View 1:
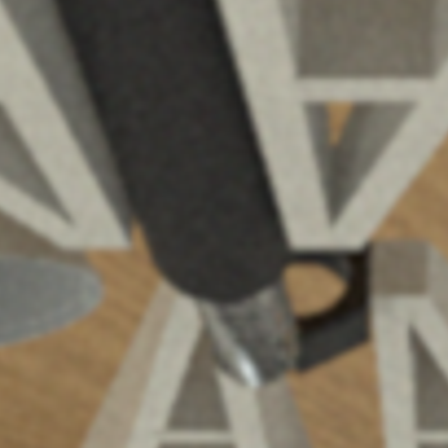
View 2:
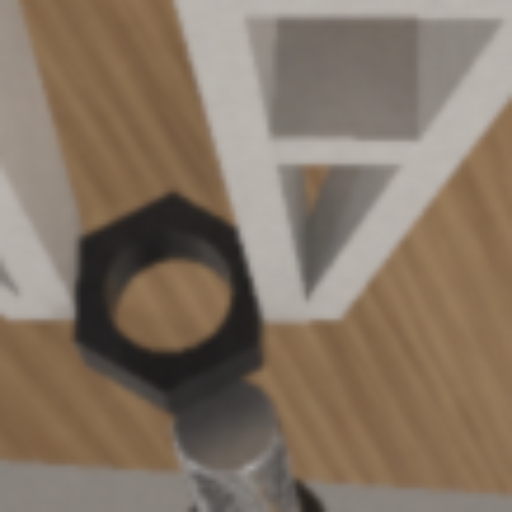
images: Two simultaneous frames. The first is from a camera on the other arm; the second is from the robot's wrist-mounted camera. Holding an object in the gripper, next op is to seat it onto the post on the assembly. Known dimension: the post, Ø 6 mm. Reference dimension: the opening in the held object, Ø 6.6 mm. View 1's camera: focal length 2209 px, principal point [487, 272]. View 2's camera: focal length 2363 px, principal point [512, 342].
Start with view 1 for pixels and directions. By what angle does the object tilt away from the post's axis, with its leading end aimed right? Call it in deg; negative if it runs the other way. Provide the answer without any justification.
+3

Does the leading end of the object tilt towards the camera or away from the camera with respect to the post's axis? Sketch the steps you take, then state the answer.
Leading end at [301, 271]
10 mm back along its center line: [307, 336]
If it were straight, that would be at [312, 322]
The difference has a component of 12.5 px towards the camera
At about 12.71 px/mm, that's 12.5 / 12.71 = 1.0 mm
Its back end leans asin(1.0 / 10) = 6° that way, so its leading end points away from the camera
Final answer: Away

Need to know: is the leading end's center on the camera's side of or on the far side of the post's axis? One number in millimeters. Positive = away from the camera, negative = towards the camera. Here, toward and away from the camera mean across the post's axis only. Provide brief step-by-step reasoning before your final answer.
View 1: leading end at [301, 271], post at [256, 347]
View 2: leading end at [177, 318], post at [225, 424]
Let g be the gap along the axis, d the offset away from view 1's camera, and s the offset to the right in view 1
s ≈ 4.2 mm
In view 1 it looks -4.2 mm out along the axis: 0.35 g - 0.93 d + 0.04 s = -4.2
In view 2 it looks 6.3 mm out along the axis: 0.36 g + 0.8 d + 0.48 s = 6.3
Solving: g = 0.8 mm, d = 5.0 mm
Final answer: +5.0

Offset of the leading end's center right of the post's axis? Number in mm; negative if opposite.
+4.2

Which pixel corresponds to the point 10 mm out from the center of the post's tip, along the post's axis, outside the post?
[270, 394]

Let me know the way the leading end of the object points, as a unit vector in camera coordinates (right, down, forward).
[0.03, -0.47, -0.88]

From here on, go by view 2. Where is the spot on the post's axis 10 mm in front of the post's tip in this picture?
[206, 354]

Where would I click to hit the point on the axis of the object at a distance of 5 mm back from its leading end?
[168, 291]

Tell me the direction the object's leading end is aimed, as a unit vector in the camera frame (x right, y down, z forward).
[-0.05, 0.27, 0.96]

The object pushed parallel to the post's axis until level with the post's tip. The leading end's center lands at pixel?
[178, 323]

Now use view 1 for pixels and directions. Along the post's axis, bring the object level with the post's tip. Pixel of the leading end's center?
[300, 267]
